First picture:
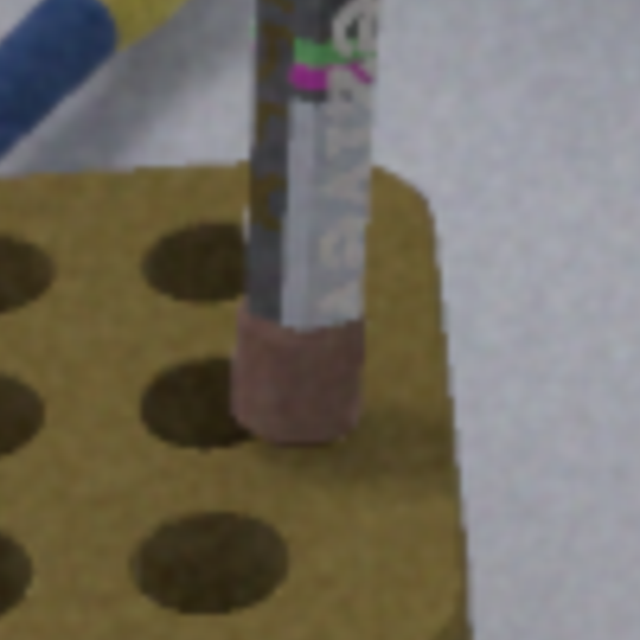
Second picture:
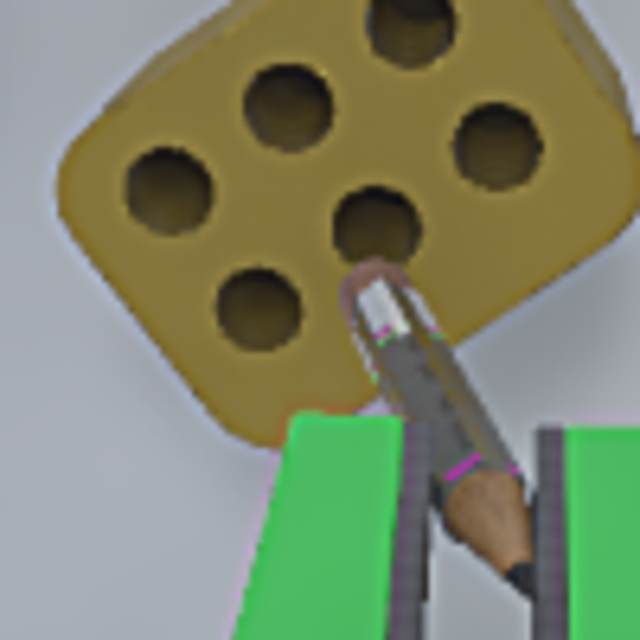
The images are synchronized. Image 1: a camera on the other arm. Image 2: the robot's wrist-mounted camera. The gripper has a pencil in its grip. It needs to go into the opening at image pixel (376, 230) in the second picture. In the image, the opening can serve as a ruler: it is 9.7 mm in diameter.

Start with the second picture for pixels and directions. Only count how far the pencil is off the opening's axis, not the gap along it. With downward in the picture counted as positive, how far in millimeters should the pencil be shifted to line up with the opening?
-7 mm
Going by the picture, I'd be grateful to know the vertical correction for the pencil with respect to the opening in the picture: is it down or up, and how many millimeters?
Up, 7 mm
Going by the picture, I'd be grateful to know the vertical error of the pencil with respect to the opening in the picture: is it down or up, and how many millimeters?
Down, 7 mm
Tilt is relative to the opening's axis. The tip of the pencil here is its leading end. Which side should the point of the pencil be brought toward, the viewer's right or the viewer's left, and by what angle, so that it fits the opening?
The viewer's right, 11°
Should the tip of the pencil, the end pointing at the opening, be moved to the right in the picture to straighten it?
Yes
